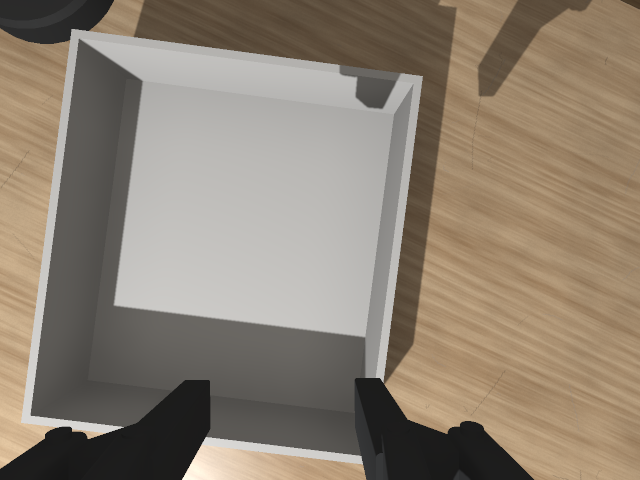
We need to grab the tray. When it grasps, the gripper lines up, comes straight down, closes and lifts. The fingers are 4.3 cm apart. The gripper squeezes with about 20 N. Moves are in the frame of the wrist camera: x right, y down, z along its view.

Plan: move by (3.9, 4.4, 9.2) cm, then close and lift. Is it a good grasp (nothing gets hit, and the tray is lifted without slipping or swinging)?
Yes

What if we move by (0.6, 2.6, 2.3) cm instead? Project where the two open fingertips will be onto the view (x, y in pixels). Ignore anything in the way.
(246, 450) and (366, 449)

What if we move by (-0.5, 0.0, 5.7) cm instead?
(235, 350) and (331, 349)
